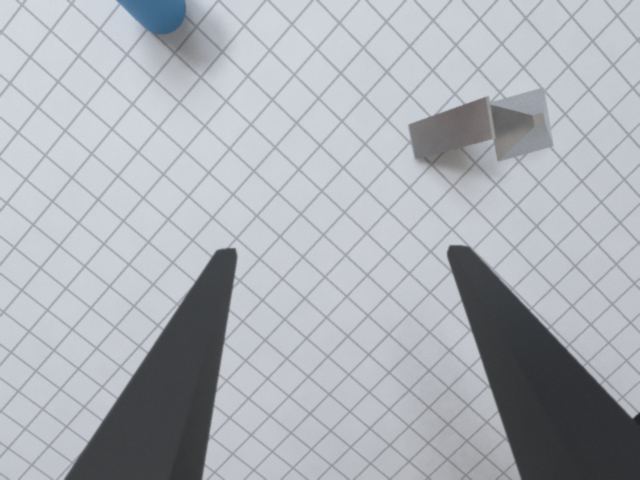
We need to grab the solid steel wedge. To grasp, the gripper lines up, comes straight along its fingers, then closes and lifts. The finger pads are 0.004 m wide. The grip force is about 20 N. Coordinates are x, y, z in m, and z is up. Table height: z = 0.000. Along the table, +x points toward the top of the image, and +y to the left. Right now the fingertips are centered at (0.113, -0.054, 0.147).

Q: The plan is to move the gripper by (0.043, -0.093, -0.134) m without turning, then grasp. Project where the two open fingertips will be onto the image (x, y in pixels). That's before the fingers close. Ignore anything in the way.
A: (410, 154) and (504, 153)

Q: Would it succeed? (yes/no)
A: no

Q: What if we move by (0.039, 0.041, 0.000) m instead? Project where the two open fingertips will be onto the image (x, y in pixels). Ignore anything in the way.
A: (88, 118) and (317, 117)

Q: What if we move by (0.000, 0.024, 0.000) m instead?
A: (158, 252) and (372, 249)

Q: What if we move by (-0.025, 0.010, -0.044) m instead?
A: (236, 287) and (382, 285)
